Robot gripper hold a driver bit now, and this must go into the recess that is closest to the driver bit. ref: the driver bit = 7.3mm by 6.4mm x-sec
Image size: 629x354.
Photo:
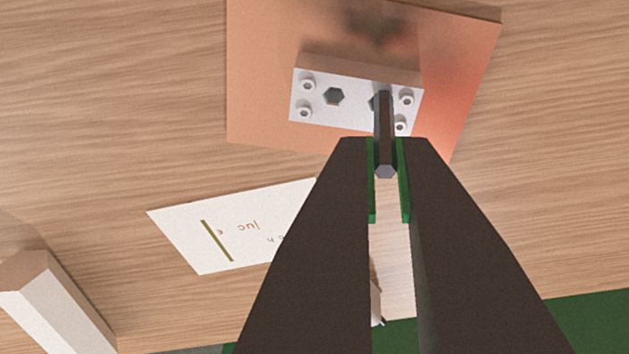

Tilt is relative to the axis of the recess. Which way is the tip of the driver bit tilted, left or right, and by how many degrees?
Right, 2 degrees

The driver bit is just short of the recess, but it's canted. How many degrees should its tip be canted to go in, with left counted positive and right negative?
+2°

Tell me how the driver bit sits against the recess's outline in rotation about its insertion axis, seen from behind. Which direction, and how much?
Counterclockwise, 10 degrees

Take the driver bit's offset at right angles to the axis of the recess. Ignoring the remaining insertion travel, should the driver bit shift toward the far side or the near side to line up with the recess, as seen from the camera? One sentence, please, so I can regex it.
It should shift toward the far side.

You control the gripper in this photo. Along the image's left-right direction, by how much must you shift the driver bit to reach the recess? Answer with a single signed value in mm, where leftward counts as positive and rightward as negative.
+1.8 mm

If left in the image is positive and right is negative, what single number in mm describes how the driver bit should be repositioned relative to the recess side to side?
+1.8 mm

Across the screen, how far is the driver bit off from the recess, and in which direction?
1.8 mm to the right
